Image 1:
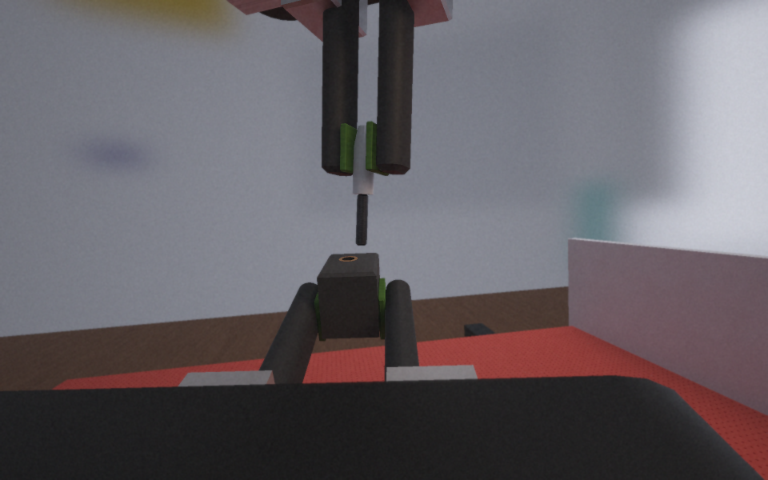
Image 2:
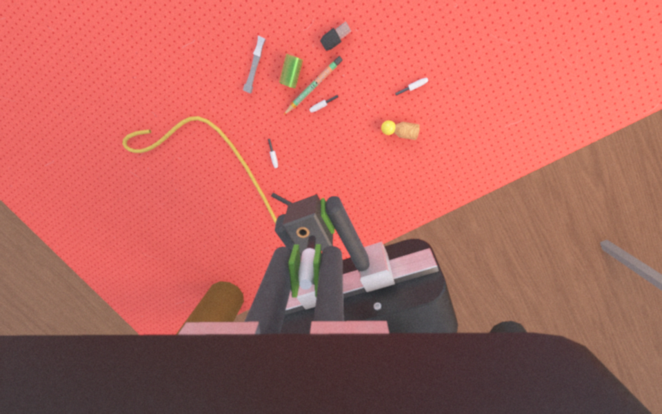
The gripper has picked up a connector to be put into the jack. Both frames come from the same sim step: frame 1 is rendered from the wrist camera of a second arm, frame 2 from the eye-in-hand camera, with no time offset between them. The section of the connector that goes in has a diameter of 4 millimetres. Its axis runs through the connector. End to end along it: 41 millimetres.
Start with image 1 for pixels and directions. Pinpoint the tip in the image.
[361, 245]
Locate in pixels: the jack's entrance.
[348, 258]
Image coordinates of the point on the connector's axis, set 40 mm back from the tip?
[364, 130]
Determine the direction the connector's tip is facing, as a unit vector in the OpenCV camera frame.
[-0.04, 1.00, 0.08]
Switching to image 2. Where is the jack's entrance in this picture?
[302, 232]
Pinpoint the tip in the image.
[312, 238]
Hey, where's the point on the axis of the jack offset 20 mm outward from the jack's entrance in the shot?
[298, 256]
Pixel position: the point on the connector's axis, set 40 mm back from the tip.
[305, 282]
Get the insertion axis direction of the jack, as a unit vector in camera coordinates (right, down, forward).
[0.02, -0.51, 0.86]
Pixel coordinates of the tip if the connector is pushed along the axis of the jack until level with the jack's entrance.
[313, 232]
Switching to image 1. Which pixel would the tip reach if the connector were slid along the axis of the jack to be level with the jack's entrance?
[362, 259]
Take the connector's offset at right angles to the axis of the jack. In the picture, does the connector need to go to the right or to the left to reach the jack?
It needs to go to the left.
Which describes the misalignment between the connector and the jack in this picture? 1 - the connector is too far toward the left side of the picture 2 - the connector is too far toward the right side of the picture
2
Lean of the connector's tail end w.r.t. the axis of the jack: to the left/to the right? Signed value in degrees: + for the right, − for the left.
+5
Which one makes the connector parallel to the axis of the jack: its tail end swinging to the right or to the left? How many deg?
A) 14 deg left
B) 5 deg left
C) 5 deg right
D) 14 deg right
B
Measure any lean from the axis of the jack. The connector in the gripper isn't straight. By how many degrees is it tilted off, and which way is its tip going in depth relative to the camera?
8°, tip toward the camera
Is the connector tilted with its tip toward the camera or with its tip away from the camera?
It's tilted 8° with its tip toward the camera.
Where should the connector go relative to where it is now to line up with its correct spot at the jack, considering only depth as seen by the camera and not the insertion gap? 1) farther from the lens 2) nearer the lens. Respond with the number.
1
